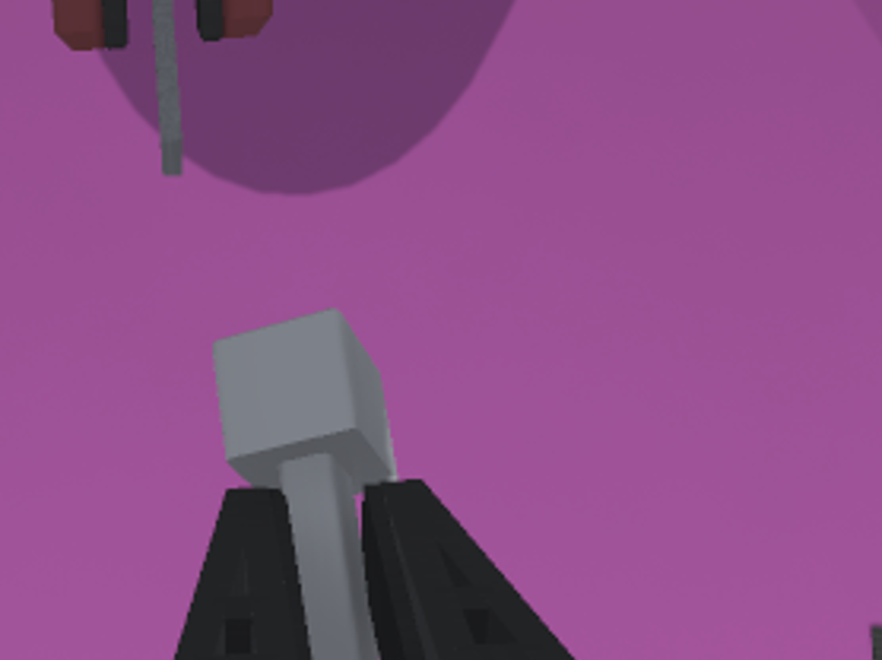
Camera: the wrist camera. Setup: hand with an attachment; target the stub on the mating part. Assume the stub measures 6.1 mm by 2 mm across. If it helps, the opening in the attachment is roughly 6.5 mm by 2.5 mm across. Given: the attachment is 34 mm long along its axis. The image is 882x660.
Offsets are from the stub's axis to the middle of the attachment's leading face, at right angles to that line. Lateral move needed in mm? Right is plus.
-10.1 mm
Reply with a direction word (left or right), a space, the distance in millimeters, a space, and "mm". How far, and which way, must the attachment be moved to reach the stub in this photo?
left 10.1 mm
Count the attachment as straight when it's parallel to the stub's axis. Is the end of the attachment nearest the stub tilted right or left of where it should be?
left
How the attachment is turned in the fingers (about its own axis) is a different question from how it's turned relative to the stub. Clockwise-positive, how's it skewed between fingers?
-20°
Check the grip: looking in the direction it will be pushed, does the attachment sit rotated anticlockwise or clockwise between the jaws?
It sits rotated anticlockwise between the jaws.
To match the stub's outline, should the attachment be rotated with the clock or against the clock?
with
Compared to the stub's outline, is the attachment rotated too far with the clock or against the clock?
against
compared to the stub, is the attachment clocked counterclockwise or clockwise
counterclockwise
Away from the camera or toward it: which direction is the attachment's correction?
Away from the camera.
